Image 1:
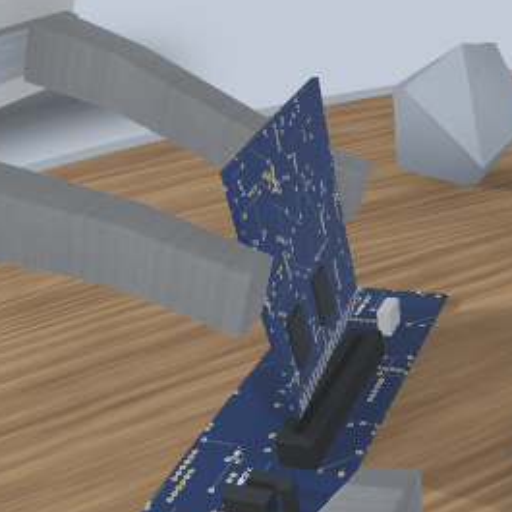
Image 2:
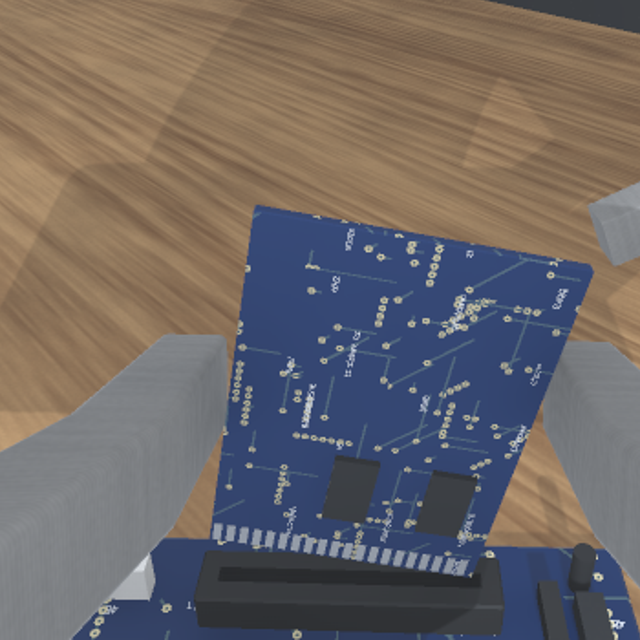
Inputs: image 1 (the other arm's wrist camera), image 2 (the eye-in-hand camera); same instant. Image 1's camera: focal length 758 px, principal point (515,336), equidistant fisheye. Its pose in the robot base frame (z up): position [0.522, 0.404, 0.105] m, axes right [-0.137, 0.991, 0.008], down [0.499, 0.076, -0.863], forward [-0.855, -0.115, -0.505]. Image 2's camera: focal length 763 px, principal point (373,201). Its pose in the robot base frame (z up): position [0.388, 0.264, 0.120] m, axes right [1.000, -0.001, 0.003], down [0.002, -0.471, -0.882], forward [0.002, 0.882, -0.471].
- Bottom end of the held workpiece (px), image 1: (329,354)
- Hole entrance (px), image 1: (332,379)
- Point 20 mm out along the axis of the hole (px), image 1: (322,303)
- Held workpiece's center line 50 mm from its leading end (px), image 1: (282,160)
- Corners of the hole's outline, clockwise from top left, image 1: (357,334), (366,335), (303,433), (292,432)
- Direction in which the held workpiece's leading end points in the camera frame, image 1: [0.03, 0.76, 0.65]
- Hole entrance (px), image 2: (349,577)
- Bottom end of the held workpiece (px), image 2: (342,554)
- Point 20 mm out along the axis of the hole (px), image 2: (348,489)
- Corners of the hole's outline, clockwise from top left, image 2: (220,566), (480,573), (482,588), (217,580)
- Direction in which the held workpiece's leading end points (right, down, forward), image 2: [-0.19, 0.86, 0.48]
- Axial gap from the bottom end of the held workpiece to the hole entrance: 6.1 mm
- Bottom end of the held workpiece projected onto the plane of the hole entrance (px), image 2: (342,580)
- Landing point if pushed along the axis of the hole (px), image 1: (332,376)
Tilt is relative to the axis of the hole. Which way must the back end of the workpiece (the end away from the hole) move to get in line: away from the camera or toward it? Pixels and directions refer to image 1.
Away from the camera
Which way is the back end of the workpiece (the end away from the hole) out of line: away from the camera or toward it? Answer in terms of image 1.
Toward it
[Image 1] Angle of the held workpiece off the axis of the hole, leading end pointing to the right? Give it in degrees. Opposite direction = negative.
5
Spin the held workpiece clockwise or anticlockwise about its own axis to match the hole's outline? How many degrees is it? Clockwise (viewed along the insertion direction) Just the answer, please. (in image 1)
0 degrees
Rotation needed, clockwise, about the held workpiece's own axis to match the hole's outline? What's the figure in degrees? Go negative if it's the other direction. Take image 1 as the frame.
0
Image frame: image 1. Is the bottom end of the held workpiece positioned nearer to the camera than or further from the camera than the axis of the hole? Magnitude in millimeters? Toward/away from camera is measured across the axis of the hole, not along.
Further, 1.2 mm
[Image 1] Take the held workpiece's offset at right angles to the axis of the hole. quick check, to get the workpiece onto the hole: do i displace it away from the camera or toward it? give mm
toward the camera, 1.2 mm
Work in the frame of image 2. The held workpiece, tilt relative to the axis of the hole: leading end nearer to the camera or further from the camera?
Further
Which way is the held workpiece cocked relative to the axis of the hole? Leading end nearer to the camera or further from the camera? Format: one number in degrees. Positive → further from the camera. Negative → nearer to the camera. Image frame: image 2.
2
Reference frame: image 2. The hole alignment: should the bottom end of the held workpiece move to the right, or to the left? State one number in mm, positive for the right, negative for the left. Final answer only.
1.2
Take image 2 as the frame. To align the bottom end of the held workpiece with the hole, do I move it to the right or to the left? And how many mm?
Right, 1.2 mm
